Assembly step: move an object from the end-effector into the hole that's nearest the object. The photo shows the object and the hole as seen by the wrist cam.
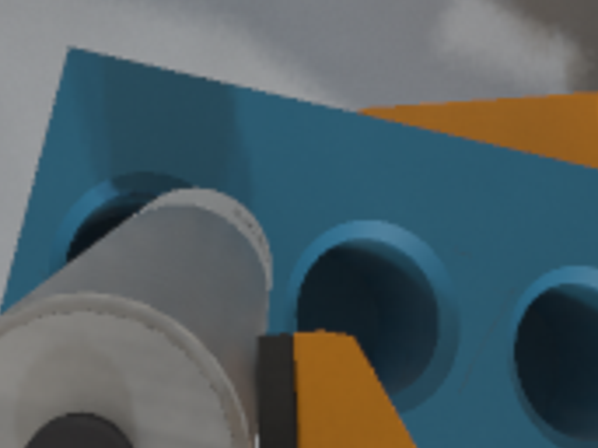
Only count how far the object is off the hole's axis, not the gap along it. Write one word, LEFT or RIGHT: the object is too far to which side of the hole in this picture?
RIGHT
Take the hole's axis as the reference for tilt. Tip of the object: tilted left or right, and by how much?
Right by 14°
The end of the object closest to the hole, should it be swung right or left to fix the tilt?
It should be swung left.
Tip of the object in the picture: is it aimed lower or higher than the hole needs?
higher
